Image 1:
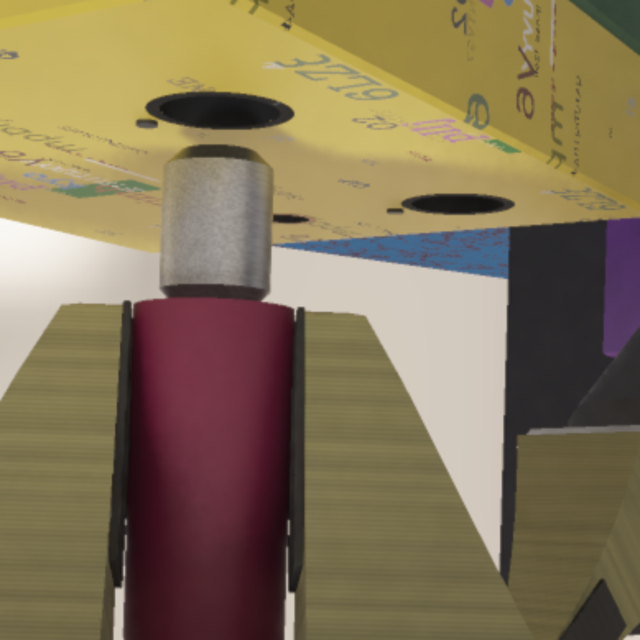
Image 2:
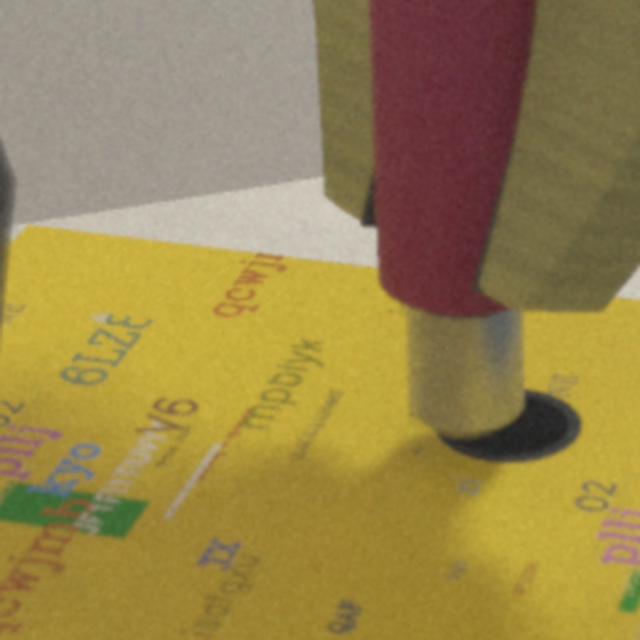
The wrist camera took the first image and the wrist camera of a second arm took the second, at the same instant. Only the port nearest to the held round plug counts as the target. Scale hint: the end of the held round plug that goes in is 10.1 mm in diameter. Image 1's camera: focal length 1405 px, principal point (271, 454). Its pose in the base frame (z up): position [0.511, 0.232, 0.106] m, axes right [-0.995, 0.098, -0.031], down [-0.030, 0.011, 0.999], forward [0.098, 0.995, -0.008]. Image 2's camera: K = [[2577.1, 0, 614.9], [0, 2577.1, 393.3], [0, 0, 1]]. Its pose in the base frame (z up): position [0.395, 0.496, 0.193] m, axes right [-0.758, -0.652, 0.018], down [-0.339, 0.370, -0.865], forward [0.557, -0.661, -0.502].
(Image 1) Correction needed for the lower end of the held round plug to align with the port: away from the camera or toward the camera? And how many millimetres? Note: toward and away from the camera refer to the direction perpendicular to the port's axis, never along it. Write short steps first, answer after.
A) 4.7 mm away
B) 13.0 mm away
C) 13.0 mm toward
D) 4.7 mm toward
Image 1: tip at (219, 153), port at (220, 111)
Image 2: tip at (466, 417), port at (509, 424)
Let g be the gap along the axis, d the offset away from image 1's camera, and s the offset to the right in image 1
s ≈ 0.0 mm
In image 1 it looks 3.7 mm out along the axis: 0.97 g + 0.24 d = 3.7
In image 2 it looks -3.7 mm across the axis (right is positive): -0.78 d + 0.63 s = -3.7
Solving: g = 2.6 mm, d = 4.7 mm
=> D
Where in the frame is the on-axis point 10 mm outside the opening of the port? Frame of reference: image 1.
(216, 226)
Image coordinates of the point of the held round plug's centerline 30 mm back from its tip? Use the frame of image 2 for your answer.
(462, 99)
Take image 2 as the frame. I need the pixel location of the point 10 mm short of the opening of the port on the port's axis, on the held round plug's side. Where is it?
(508, 325)
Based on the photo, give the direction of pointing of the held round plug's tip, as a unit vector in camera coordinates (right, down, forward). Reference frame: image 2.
[-0.02, 0.86, 0.50]
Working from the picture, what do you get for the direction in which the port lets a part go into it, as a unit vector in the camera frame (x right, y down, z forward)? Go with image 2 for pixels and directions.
[-0.02, 0.86, 0.50]
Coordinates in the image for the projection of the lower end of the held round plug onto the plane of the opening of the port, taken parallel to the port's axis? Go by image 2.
(466, 442)
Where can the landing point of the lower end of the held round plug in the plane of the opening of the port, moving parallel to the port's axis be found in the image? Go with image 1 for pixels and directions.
(220, 124)
